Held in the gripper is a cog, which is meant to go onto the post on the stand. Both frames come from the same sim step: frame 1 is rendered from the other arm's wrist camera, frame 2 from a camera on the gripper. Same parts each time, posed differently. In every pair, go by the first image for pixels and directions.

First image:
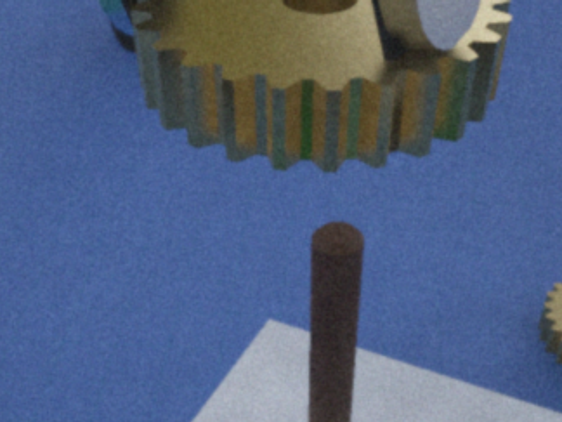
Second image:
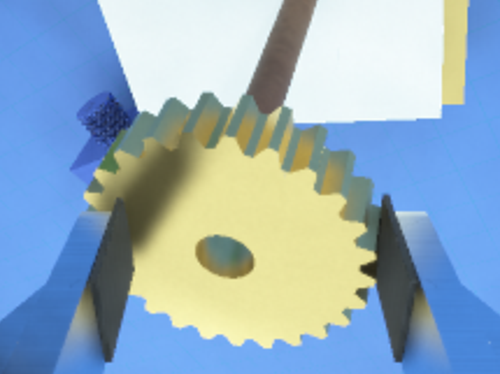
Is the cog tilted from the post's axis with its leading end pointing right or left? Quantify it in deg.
Left, 0.7°
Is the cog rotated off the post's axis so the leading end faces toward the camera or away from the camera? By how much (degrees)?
Away, 0.5°
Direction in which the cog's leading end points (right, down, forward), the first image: [0.01, 0.66, 0.75]
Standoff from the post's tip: 23.1 mm

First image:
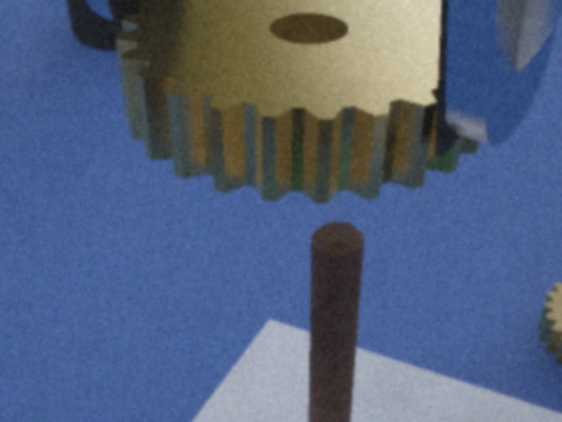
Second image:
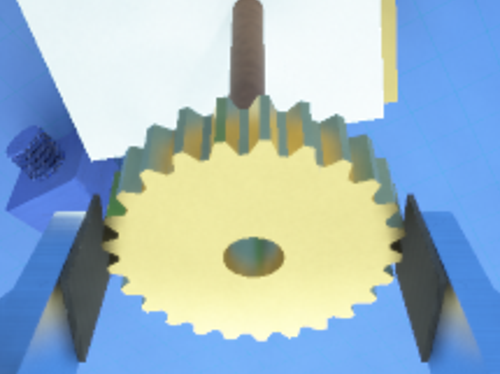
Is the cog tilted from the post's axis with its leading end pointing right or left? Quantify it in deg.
Left, 1.2°
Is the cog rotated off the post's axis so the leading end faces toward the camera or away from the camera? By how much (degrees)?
Toward, 2.1°
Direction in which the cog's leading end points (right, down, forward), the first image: [0.00, 0.69, 0.72]
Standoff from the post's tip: 21.6 mm

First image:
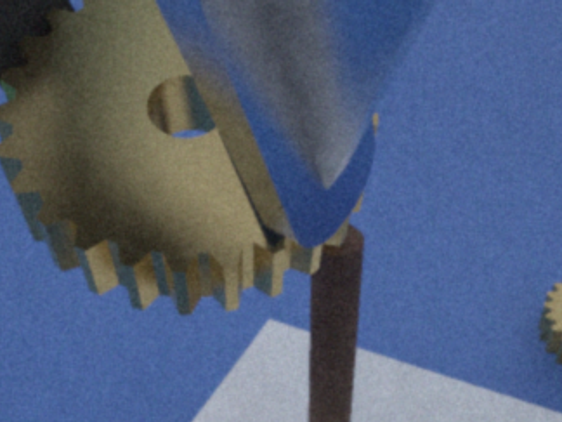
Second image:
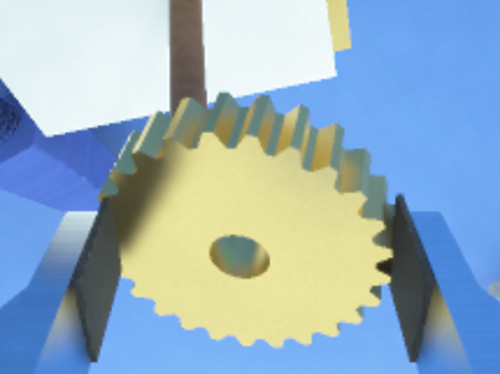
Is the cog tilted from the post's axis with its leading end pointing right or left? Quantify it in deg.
Left, 2.4°
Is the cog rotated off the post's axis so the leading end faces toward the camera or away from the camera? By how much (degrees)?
Away, 20.3°
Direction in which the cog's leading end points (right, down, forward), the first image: [-0.02, 0.37, 0.93]
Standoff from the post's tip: 16.6 mm

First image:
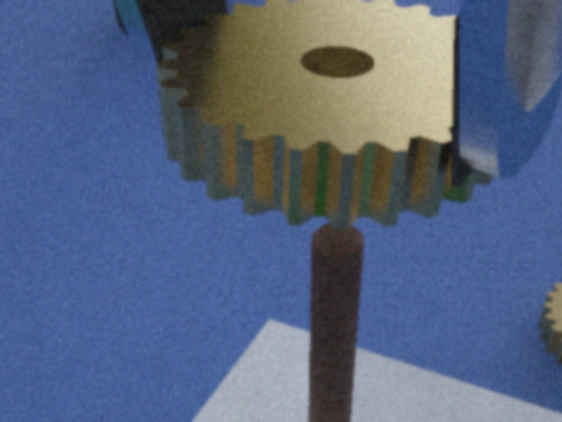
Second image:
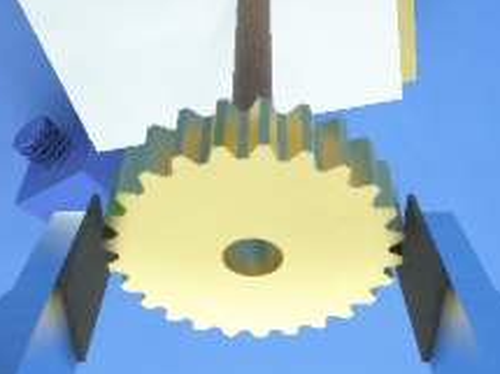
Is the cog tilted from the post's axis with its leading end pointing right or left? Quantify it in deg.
Left, 1.9°
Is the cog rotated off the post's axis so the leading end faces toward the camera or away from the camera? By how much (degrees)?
Toward, 1.7°
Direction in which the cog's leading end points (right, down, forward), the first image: [-0.01, 0.69, 0.73]
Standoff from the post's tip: 16.0 mm

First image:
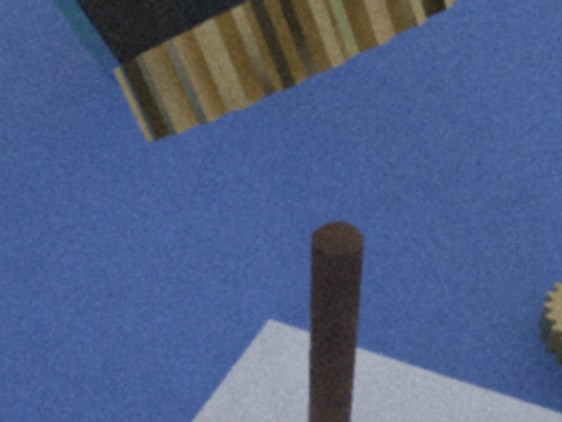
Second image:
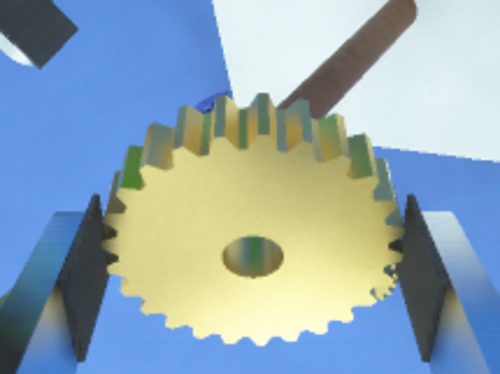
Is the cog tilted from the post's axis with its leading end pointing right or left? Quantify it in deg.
Right, 23.1°
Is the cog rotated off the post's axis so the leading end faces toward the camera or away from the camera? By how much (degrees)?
Toward, 21.0°
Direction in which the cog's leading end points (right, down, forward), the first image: [0.40, 0.83, 0.40]
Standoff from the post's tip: 22.2 mm

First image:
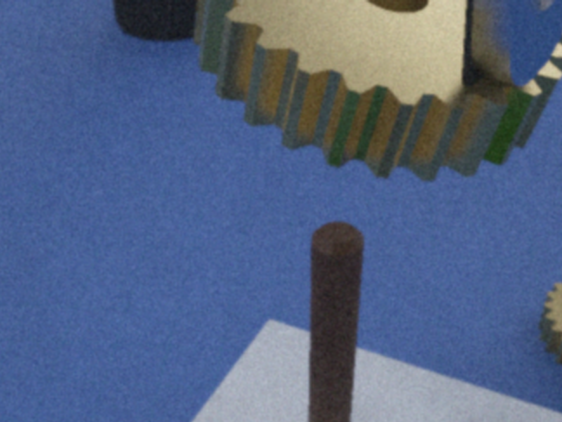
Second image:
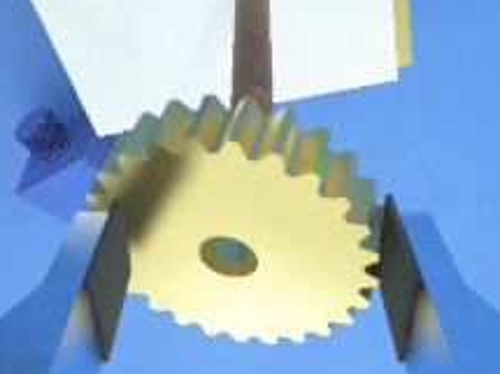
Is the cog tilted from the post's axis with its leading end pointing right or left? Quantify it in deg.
Left, 12.1°
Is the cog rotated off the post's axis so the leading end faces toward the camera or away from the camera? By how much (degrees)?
Away, 5.2°
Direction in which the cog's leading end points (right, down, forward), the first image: [-0.17, 0.57, 0.80]
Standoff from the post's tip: 23.9 mm
